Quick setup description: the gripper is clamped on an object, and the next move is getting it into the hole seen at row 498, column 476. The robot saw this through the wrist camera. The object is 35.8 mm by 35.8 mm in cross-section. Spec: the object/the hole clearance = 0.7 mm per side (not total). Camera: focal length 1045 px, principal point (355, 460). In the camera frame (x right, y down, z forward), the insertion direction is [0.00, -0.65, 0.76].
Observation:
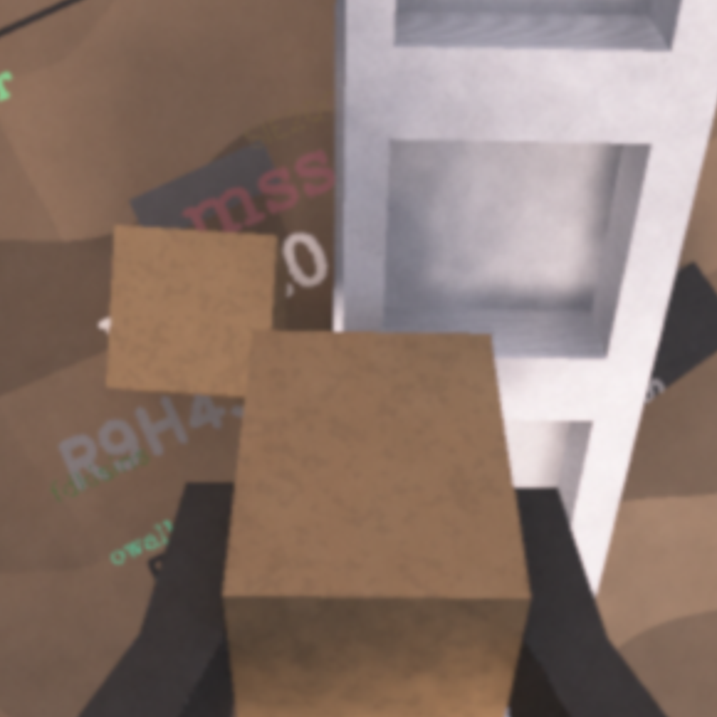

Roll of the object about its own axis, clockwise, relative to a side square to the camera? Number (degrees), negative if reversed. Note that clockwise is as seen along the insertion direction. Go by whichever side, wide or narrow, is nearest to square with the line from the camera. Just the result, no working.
2
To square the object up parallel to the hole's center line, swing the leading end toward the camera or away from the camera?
Away
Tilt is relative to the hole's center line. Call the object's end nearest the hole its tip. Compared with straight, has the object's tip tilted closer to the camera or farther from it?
Closer to the camera.
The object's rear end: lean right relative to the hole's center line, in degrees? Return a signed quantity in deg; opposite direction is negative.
0
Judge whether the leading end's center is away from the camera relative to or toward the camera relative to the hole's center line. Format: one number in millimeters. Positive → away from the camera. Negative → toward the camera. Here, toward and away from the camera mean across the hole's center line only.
-27.3
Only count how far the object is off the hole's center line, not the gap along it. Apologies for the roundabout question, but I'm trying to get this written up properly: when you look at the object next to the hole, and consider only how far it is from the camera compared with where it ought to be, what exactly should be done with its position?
Move it farther from the camera
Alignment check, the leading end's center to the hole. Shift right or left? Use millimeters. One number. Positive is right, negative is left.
17.5
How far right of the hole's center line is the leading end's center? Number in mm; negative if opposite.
-17.5
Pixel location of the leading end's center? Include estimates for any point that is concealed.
(368, 419)
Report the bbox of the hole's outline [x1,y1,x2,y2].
[372, 417, 594, 569]
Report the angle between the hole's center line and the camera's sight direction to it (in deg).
43 degrees
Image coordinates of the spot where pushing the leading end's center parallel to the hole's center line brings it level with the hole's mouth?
(368, 387)
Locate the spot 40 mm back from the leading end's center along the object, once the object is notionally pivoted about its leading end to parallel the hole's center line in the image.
(371, 605)
